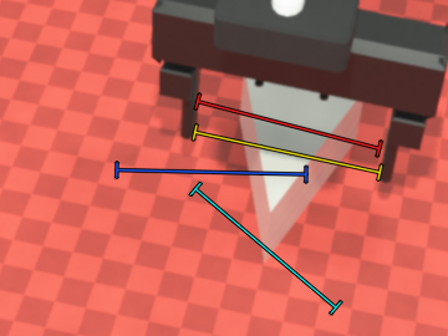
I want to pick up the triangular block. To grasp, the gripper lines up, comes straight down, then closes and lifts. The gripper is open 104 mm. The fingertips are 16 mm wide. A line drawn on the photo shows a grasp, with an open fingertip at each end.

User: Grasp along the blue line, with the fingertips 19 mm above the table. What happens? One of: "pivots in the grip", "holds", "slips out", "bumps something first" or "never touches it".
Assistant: bumps something first
